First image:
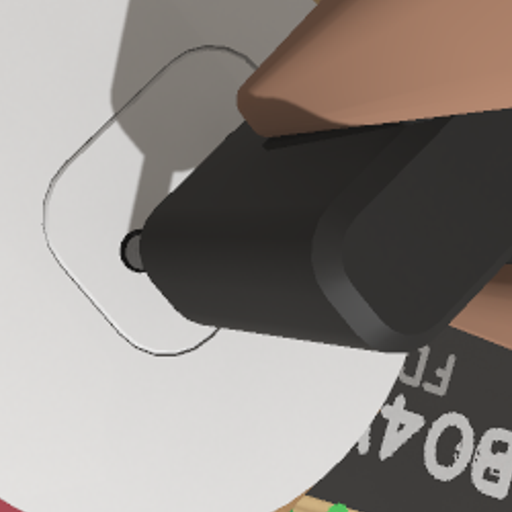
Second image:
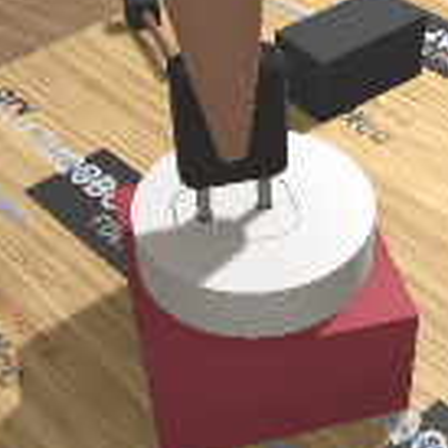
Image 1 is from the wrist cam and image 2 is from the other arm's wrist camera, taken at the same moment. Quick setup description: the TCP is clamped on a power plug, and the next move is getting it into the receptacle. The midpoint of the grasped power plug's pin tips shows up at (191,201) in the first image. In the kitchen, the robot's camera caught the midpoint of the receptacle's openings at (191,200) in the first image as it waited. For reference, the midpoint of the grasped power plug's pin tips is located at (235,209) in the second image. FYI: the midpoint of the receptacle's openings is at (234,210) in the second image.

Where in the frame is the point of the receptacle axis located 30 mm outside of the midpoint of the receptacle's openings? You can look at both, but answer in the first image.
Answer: (316,195)
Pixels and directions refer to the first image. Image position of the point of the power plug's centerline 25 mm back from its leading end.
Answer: (292,197)
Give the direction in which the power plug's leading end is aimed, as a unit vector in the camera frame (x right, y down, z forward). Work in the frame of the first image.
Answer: [-0.26, -0.01, 0.97]
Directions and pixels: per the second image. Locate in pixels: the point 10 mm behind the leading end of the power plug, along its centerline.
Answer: (233,185)
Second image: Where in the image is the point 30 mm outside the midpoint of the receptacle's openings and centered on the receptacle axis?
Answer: (230,134)
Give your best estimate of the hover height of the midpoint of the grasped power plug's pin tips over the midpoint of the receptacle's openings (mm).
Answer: 0.2 mm
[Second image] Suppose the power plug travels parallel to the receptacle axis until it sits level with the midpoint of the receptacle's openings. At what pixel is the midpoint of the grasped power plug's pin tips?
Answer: (235,210)
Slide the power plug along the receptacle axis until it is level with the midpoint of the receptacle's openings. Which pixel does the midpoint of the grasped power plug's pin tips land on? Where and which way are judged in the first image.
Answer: (190,201)
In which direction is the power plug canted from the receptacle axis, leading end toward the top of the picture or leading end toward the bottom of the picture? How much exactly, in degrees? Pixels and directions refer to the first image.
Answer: 0 deg
